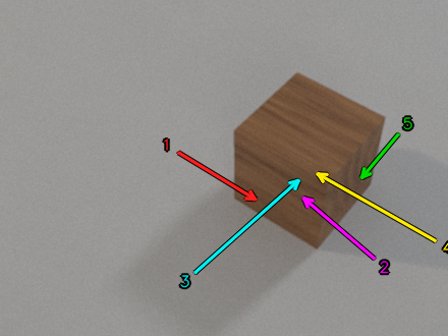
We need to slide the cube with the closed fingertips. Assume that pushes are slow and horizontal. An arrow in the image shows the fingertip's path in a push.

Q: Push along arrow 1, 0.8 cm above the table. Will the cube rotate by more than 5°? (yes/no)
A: yes
